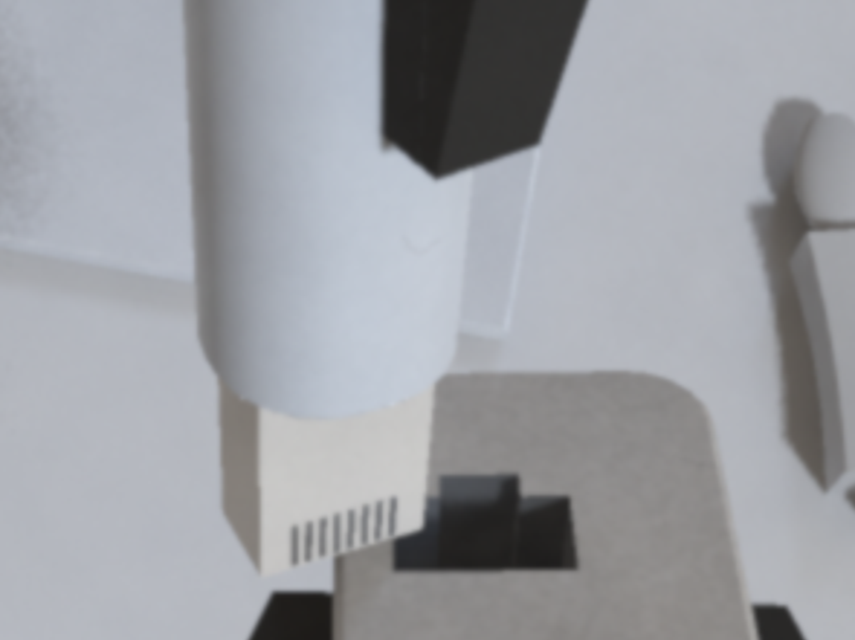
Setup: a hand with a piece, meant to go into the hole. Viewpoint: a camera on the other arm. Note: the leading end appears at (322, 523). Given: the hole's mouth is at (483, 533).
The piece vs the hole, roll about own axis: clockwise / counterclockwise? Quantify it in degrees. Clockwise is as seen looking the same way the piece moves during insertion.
24.6 deg counterclockwise
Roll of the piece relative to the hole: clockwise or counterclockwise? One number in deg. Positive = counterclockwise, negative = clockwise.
24.6
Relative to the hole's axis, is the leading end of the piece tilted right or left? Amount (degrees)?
2.3 deg left
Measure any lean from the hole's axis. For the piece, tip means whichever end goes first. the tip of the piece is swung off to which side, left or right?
left
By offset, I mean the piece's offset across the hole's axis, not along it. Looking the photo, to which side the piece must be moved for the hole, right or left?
Right
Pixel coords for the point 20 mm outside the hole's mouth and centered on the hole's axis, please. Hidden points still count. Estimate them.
(499, 283)
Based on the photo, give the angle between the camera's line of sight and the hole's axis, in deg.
46.0
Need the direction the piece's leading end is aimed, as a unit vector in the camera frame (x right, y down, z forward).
[-0.03, 0.63, 0.77]
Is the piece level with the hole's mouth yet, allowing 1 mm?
Yes
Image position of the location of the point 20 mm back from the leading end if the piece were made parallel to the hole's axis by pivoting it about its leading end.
(314, 272)
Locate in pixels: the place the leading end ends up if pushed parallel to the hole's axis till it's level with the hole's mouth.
(322, 527)
